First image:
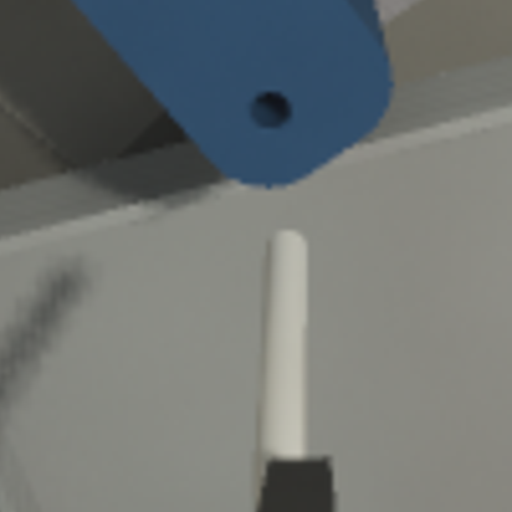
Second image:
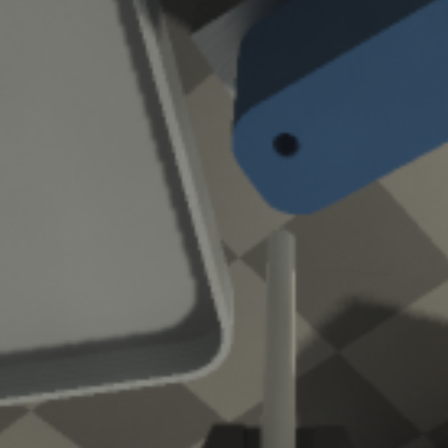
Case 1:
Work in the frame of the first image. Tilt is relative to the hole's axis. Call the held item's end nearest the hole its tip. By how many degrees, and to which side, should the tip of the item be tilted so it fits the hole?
4° to the left
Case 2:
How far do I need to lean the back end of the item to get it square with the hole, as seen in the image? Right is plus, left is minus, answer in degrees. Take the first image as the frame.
4°
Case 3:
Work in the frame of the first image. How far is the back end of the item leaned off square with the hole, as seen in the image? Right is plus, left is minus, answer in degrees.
-4°
